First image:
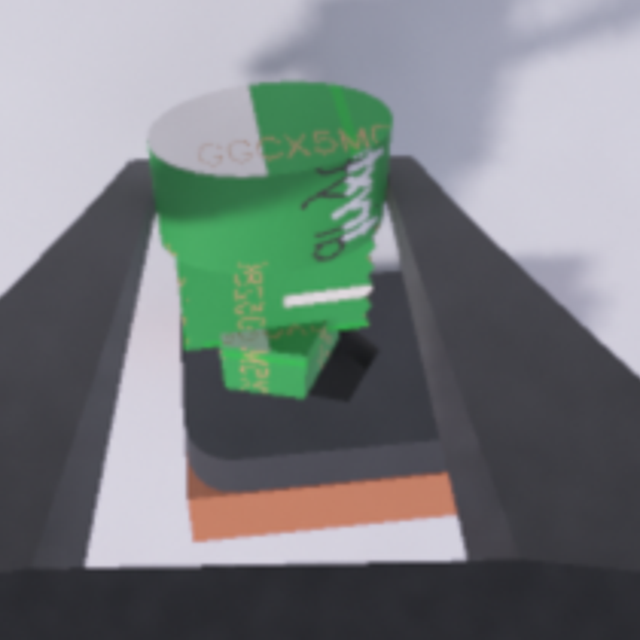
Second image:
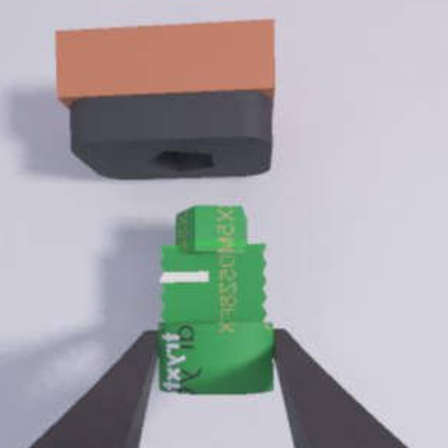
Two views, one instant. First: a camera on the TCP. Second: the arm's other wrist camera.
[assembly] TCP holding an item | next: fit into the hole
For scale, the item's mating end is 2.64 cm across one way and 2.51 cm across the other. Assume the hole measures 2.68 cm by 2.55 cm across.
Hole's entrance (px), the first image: [321, 355]
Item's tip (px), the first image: [273, 349]
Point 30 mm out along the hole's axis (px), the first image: [325, 274]
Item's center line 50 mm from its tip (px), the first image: [271, 182]
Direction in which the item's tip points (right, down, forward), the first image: [0.00, 0.73, 0.69]
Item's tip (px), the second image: [213, 211]
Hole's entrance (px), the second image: [183, 161]
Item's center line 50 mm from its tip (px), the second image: [215, 352]
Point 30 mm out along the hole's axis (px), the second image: [184, 241]
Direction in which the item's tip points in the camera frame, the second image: [-0.01, -1.00, -0.05]
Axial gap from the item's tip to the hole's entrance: 22 mm
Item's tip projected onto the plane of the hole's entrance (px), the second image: [212, 149]
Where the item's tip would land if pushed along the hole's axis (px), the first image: [274, 405]

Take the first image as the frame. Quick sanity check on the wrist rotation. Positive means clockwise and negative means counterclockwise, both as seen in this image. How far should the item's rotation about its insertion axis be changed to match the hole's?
3°

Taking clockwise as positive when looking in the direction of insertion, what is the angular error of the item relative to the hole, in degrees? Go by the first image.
-3°

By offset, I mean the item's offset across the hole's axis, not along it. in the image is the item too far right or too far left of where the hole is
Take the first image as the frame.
too far left

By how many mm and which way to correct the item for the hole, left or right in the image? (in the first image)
11 mm right

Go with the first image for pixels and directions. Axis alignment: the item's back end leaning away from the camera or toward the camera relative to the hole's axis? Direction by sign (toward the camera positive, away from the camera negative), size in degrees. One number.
0

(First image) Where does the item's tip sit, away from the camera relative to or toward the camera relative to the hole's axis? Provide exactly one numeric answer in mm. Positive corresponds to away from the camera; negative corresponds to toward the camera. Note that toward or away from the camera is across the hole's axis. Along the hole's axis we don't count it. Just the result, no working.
-14
